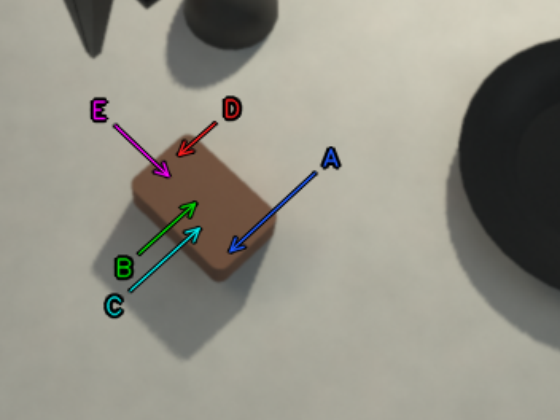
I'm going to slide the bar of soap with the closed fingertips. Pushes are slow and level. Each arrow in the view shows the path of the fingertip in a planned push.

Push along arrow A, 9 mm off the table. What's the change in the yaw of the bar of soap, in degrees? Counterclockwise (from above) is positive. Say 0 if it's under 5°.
-34
